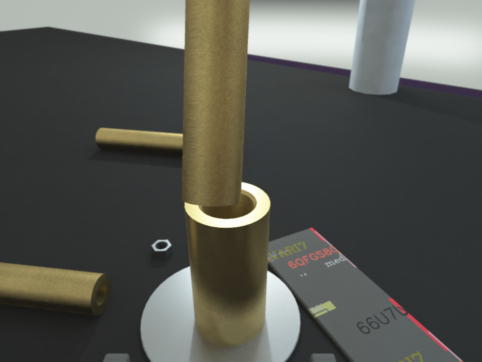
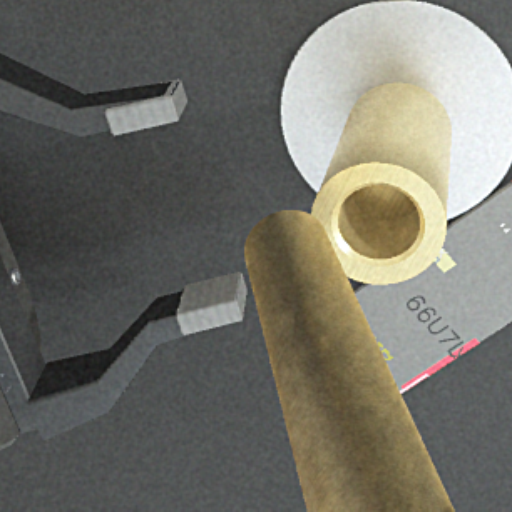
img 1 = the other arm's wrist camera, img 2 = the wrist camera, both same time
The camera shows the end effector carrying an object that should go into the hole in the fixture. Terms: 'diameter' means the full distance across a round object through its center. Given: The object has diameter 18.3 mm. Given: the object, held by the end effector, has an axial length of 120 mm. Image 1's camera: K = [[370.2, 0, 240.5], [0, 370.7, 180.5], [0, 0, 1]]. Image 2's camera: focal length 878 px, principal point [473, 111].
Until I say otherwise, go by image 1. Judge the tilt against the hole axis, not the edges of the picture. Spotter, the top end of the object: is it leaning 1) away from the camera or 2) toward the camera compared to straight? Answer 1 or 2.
1
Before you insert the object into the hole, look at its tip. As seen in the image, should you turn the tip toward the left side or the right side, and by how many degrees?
The right side, 4 degrees
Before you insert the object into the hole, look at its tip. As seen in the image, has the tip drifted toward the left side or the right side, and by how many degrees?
The left side, 4 degrees
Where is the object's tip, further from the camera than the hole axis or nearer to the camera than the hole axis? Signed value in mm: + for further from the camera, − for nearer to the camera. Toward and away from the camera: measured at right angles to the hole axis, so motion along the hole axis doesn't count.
-18.0
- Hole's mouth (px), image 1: [227, 202]
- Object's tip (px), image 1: [211, 199]
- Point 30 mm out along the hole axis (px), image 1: [225, 125]
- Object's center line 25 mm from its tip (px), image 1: [214, 118]
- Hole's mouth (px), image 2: [378, 225]
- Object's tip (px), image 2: [286, 248]
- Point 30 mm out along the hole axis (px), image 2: [363, 292]
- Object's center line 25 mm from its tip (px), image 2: [306, 304]
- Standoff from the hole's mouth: 12.6 mm
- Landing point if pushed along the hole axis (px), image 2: [297, 222]
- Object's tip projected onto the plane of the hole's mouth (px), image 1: [213, 232]
